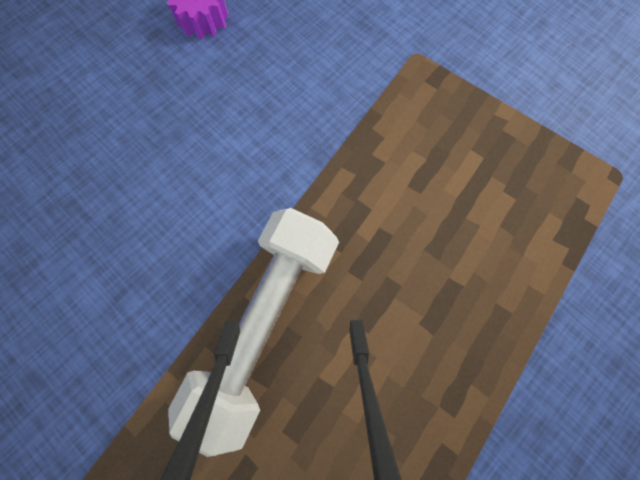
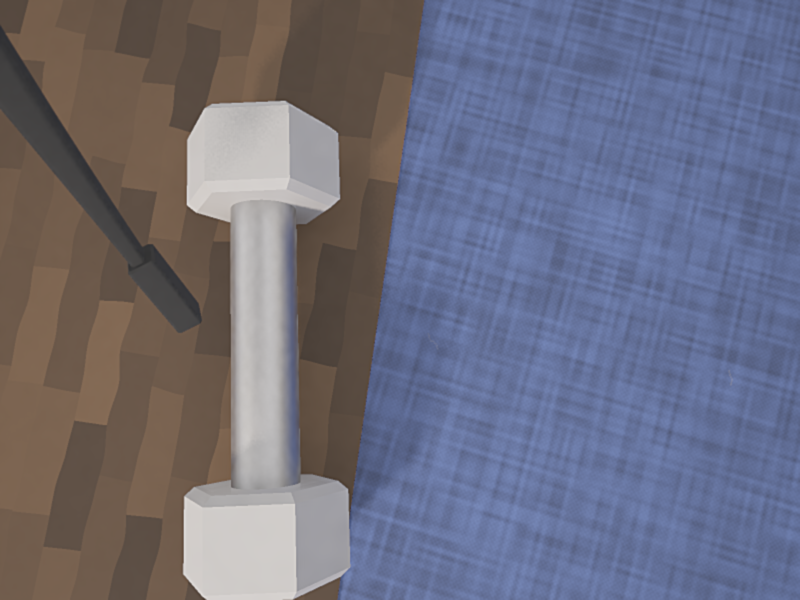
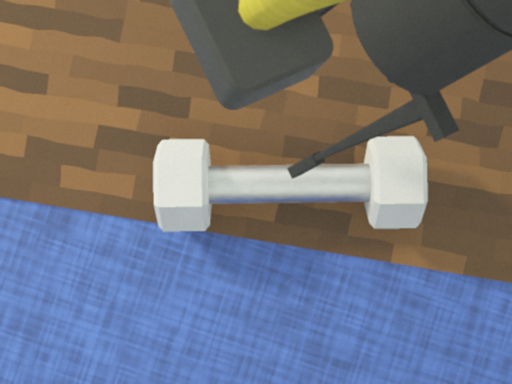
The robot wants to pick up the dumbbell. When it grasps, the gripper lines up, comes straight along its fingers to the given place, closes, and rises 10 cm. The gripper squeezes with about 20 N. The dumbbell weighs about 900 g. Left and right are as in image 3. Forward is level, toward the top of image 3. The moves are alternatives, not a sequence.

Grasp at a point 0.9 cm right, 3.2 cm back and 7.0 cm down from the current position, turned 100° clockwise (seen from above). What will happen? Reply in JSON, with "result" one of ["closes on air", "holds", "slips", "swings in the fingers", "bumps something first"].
{"result": "bumps something first"}

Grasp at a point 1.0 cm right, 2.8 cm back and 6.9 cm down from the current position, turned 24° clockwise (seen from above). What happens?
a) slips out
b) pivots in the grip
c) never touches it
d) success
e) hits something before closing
a

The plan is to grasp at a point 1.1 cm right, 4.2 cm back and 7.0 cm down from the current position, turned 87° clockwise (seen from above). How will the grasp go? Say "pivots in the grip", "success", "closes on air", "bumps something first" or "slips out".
bumps something first

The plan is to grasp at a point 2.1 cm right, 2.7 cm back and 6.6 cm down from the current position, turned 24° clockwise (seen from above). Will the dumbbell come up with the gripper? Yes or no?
No

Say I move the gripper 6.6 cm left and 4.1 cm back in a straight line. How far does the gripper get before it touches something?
All the way

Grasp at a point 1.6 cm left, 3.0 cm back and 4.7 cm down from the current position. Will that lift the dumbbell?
No

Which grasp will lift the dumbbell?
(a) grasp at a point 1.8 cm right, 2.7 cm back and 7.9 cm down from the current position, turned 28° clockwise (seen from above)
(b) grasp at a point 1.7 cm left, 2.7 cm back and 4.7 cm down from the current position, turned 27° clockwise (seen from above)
(a)

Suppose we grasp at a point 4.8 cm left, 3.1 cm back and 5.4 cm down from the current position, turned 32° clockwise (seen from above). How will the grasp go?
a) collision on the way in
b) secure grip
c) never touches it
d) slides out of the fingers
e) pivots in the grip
d

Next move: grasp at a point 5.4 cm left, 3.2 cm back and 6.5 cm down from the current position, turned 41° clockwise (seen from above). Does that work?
No

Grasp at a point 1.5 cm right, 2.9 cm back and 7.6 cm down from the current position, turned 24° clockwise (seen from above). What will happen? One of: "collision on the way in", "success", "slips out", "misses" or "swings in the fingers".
success
